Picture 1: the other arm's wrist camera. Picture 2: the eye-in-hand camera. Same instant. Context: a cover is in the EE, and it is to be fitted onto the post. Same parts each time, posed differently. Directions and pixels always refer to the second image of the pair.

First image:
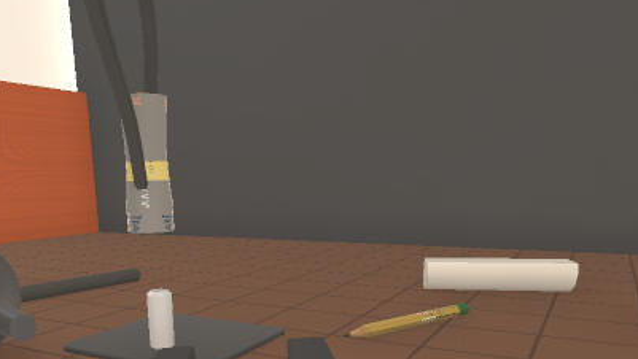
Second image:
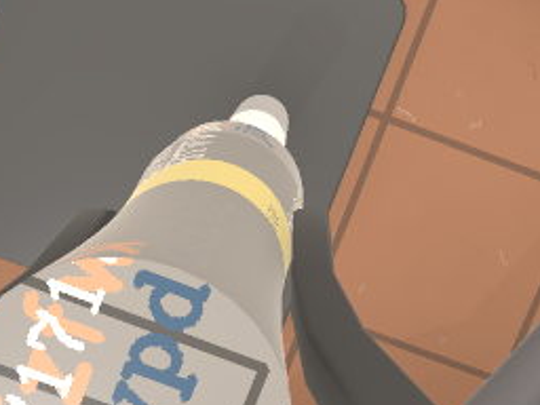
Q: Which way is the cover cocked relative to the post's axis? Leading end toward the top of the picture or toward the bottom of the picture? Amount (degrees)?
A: 0 deg
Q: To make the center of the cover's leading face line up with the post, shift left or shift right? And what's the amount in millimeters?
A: 1 mm right

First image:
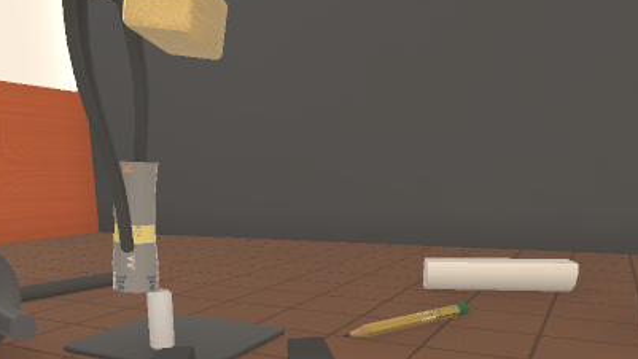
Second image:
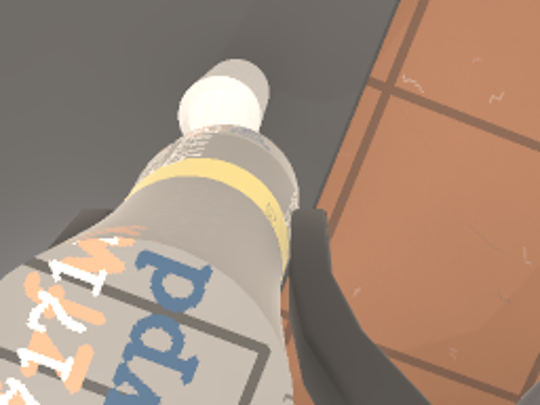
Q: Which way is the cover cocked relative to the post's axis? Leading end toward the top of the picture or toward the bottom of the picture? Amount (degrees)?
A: 3 deg down
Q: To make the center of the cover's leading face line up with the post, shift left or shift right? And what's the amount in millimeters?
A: 1 mm left

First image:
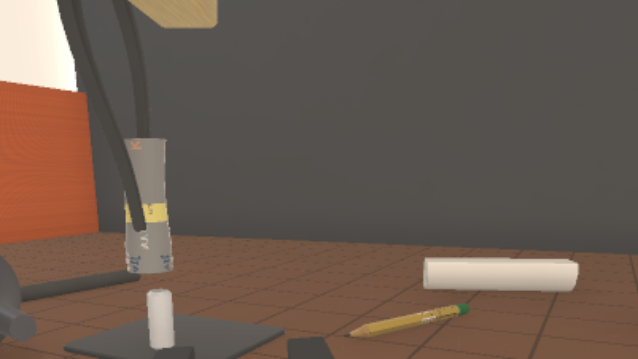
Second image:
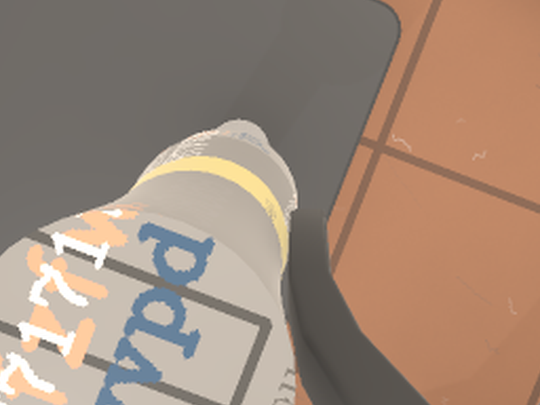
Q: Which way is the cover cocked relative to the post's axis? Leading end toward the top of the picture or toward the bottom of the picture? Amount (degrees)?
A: 0 deg
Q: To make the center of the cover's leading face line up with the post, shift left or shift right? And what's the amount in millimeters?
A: 1 mm left

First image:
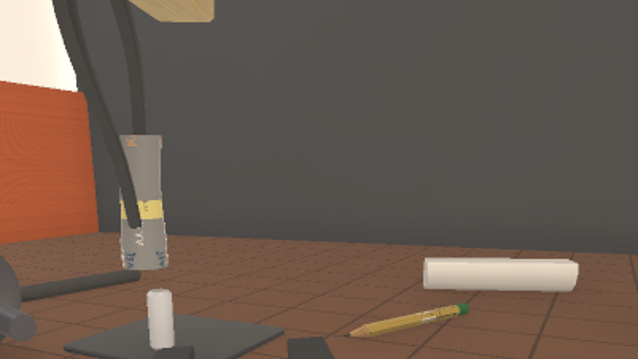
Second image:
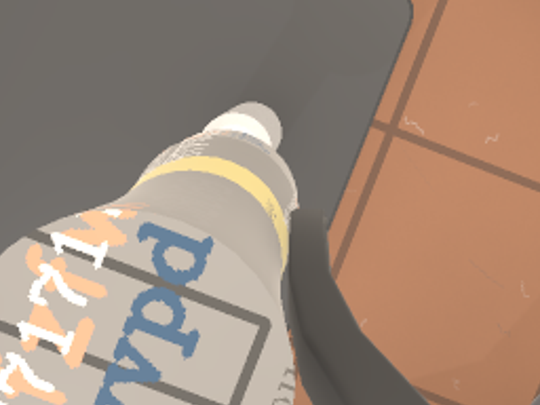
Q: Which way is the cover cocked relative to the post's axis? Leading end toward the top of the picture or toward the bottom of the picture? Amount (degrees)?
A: 1 deg down
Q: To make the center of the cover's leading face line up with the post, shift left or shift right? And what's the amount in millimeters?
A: 0 mm

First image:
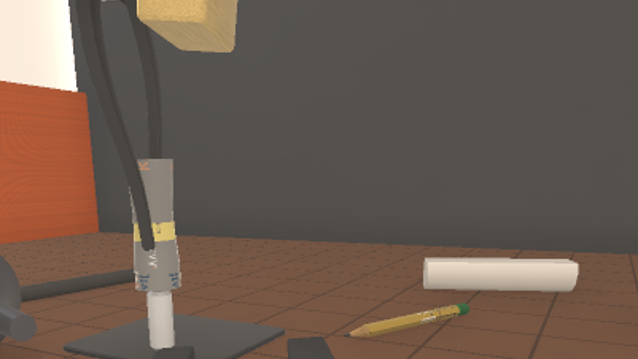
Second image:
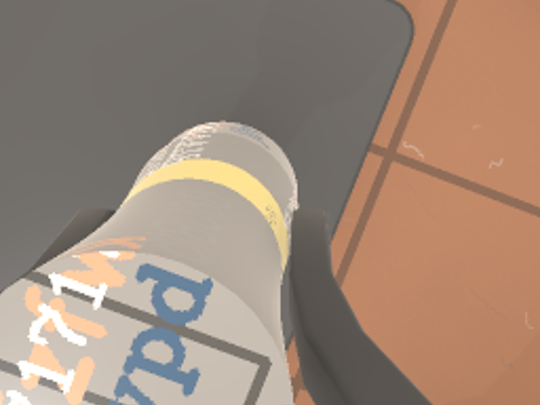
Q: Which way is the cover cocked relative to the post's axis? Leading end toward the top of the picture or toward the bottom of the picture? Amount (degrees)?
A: 1 deg up
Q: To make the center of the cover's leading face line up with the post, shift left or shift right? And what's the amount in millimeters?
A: 0 mm

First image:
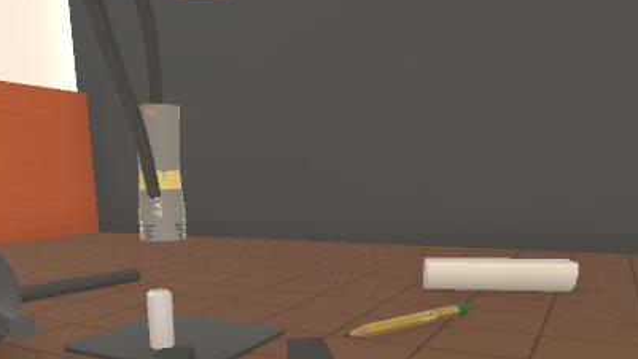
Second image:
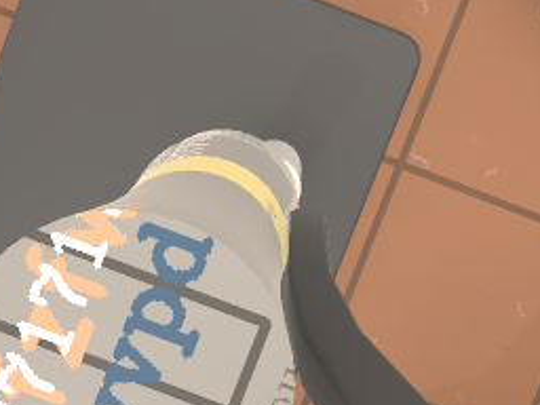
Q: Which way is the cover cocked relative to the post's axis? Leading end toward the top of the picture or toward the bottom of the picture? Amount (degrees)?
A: 0 deg
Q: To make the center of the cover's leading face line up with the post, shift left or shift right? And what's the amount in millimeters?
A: 5 mm right
